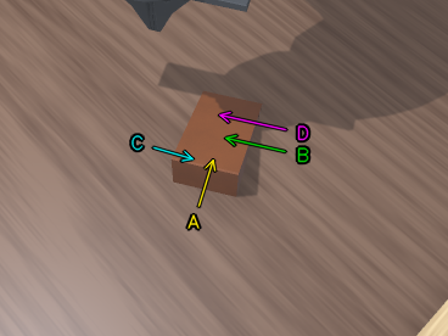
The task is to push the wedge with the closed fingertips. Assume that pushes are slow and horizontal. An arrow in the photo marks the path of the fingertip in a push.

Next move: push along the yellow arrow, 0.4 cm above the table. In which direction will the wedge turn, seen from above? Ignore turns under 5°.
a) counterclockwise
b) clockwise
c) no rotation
c
